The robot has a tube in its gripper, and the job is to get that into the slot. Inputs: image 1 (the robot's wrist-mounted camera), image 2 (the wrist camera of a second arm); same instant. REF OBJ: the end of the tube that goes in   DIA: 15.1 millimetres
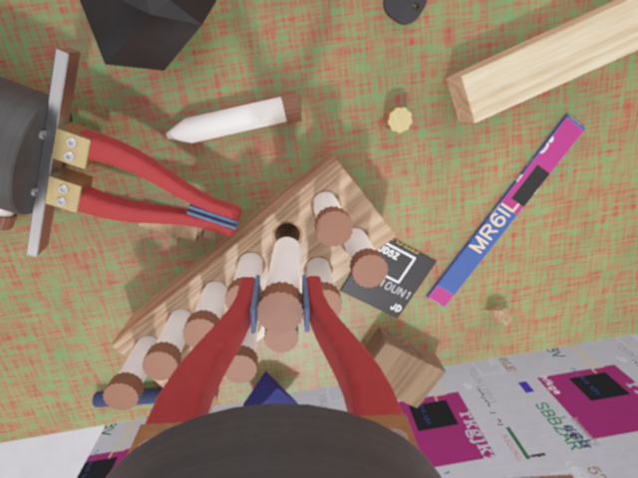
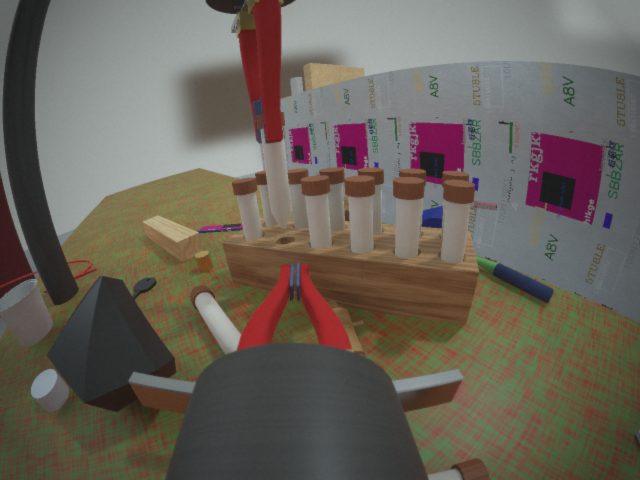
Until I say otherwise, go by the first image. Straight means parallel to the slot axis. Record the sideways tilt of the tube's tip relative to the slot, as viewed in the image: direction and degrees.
Right, 2°
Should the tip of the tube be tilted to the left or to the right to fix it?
The tip should be tilted to the left.
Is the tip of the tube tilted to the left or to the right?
The tip is tilted to the right.
